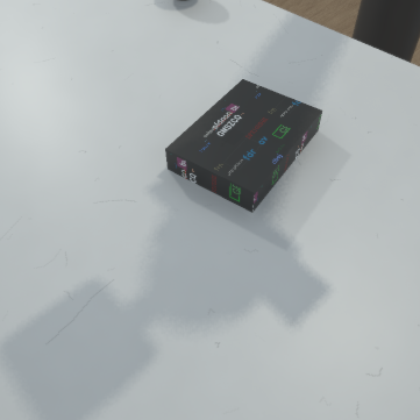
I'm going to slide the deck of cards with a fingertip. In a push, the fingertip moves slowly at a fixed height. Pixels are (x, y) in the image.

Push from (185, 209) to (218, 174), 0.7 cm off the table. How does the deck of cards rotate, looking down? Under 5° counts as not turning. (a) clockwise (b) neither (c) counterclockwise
b
